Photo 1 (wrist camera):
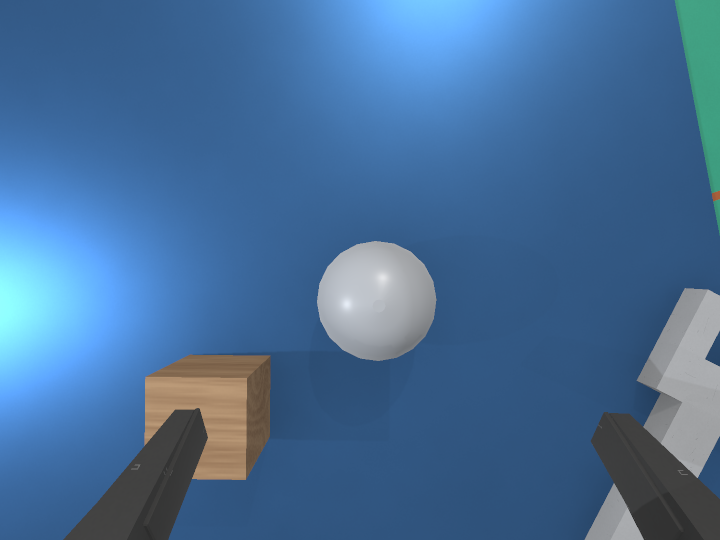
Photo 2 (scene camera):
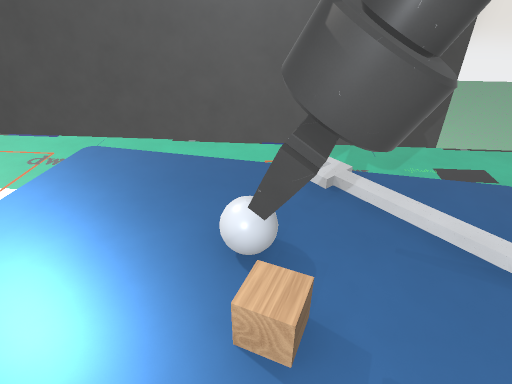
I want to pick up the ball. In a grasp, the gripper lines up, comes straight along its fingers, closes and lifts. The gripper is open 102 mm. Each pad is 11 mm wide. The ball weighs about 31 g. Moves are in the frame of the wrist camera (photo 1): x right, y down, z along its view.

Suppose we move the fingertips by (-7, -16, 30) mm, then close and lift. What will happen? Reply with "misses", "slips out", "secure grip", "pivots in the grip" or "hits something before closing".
misses

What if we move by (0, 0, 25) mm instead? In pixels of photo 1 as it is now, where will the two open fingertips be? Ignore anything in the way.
(234, 393) and (550, 395)

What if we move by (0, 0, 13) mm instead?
(221, 406) and (570, 409)
